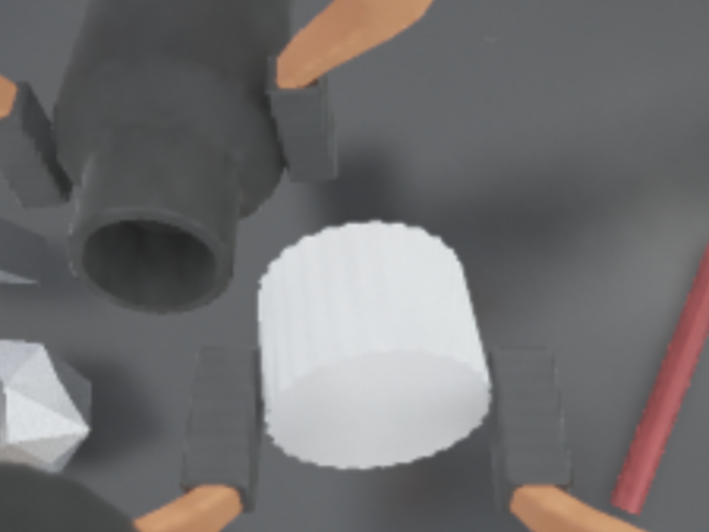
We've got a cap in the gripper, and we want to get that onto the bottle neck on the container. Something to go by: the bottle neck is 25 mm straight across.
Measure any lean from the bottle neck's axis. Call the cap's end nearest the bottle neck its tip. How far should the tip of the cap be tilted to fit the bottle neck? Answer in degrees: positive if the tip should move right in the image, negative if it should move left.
+6°

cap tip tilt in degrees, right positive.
-6

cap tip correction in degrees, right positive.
6

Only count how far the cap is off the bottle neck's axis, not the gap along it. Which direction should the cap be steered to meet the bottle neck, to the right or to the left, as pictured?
It should be steered to the left.

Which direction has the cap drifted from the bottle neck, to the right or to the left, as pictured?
It has drifted to the right.

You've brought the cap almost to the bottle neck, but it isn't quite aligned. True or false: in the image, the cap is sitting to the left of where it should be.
False
